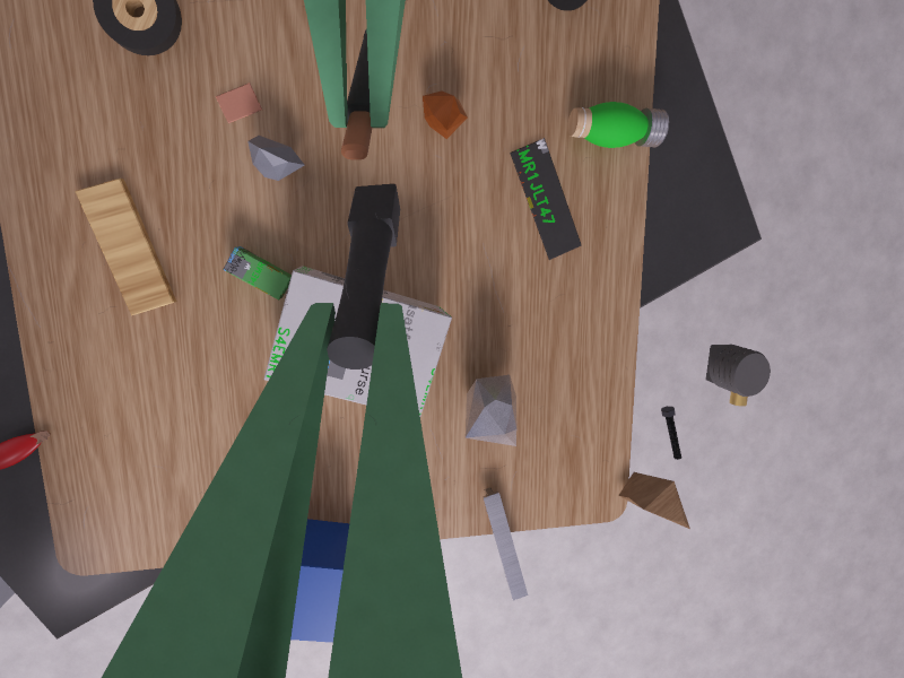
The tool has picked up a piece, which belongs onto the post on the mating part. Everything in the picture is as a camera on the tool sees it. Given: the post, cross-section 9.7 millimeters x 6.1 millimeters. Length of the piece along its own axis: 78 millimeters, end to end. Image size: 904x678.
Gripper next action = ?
Swing the piece's rear end 2.3 degrees farther from the camera, pivoting on its leading end. Roll it 6.0 degrees clockwise, as seen from its rear end. Move the piece 1.13 cm left and 1.20 cm closer to the camera. Then guide it straight on.
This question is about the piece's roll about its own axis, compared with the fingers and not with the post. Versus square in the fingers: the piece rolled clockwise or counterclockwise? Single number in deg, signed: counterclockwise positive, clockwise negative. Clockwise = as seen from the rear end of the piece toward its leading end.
6.0
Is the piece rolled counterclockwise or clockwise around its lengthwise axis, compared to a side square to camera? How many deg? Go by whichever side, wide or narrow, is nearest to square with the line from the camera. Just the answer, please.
Counterclockwise, 18.6 degrees
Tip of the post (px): (354, 154)
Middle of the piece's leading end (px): (378, 198)
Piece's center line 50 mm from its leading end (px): (363, 285)
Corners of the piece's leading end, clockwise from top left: (354, 186), (396, 182), (400, 210), (361, 213)
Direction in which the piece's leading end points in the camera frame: [0.00, -0.72, 0.69]
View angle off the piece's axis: 32.0 degrees
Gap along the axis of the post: 0.64 cm
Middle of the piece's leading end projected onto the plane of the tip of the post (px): (379, 189)
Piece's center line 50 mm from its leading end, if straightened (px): (365, 290)
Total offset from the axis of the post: 1.65 cm
